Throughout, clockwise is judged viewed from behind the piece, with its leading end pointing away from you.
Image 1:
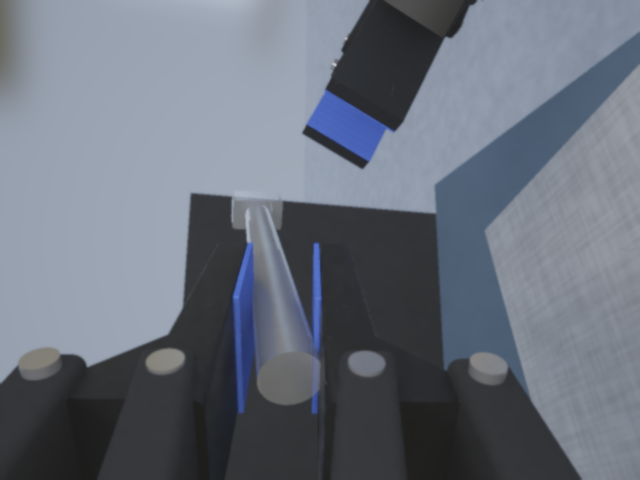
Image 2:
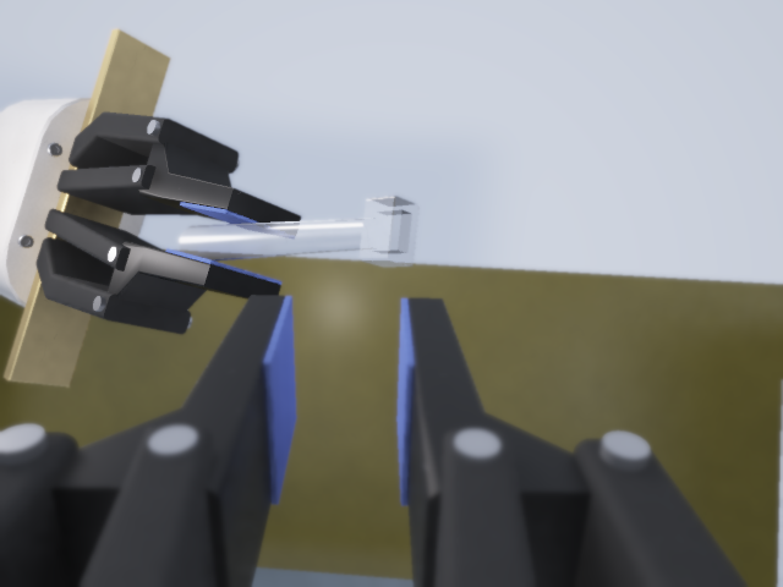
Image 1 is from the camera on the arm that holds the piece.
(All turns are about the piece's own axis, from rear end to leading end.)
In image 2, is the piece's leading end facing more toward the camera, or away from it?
Toward
